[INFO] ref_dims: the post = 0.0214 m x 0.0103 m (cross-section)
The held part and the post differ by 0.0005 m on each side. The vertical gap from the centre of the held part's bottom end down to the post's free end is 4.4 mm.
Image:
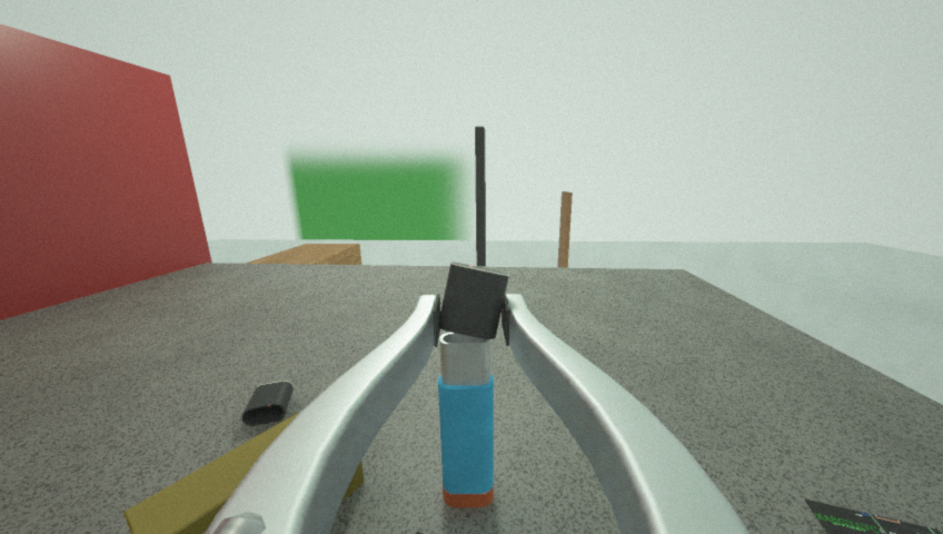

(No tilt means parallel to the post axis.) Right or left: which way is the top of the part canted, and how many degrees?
Right, 13 degrees
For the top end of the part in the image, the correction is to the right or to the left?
left
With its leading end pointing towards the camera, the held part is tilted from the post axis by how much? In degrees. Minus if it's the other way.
12
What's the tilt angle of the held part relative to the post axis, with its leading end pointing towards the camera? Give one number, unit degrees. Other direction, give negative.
12
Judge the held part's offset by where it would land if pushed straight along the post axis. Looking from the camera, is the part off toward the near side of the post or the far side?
Near side
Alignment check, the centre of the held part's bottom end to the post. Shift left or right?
Left
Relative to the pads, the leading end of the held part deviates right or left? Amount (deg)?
13 degrees left
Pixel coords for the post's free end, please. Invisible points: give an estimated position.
[464, 337]
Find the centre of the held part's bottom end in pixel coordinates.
[466, 331]
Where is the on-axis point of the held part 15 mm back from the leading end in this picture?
[474, 296]
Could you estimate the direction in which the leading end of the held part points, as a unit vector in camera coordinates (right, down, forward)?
[-0.21, 0.98, 0.05]
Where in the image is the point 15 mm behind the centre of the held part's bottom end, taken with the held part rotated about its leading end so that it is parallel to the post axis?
[466, 297]
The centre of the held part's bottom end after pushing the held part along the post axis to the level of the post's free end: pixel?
[466, 341]
